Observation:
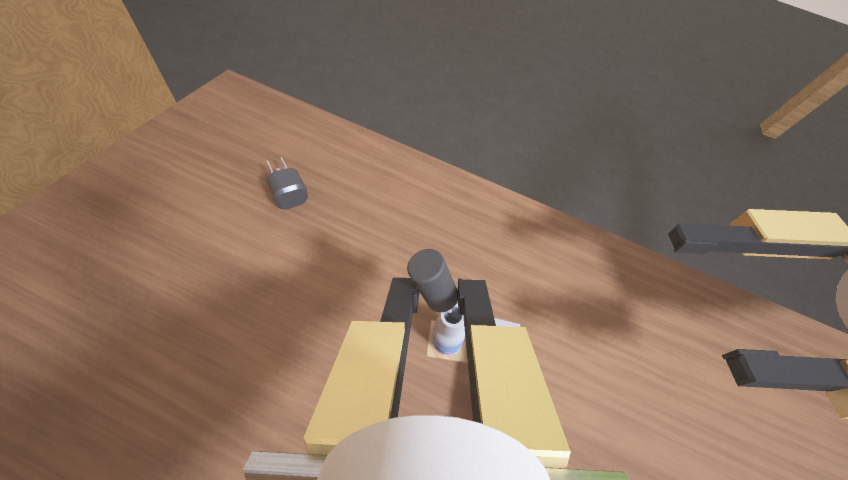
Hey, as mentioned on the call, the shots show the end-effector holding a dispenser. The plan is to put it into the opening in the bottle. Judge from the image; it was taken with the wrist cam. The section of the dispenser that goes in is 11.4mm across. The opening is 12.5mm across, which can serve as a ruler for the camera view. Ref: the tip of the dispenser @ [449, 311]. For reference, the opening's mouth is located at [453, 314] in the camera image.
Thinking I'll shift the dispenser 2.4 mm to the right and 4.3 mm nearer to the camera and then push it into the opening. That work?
No. That move goes the wrong way. Tilt the dispenser's tail end 16° to the right, pivoting on its leading end. Shift the dispenser 2.4 mm to the right and 4.3 mm further from the camera. Then push it straight in.

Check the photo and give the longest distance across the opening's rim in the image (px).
19 px

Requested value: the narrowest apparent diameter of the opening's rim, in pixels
18 px

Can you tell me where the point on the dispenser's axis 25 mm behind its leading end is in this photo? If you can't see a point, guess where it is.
[440, 293]

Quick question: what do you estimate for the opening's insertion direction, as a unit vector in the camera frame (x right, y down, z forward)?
[-0.01, 0.55, 0.83]

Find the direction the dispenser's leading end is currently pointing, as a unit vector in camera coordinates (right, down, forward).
[0.27, 0.56, 0.78]

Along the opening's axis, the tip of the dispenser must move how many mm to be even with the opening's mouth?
15.5 mm

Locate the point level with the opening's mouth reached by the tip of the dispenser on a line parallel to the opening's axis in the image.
[448, 320]

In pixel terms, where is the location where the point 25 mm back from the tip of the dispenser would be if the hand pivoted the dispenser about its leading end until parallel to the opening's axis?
[453, 294]
